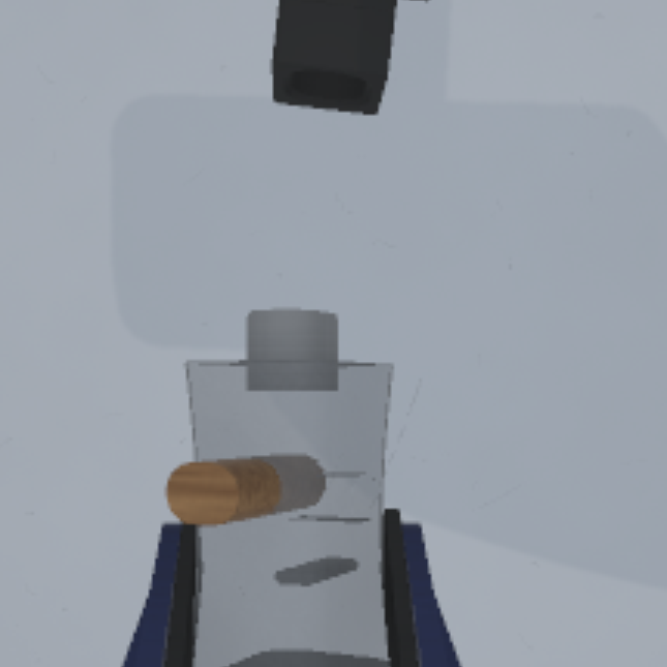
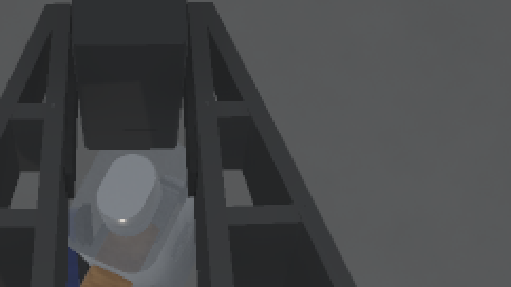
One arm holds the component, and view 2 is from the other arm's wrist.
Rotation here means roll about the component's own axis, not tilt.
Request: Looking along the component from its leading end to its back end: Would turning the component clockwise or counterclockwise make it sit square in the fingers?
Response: counterclockwise
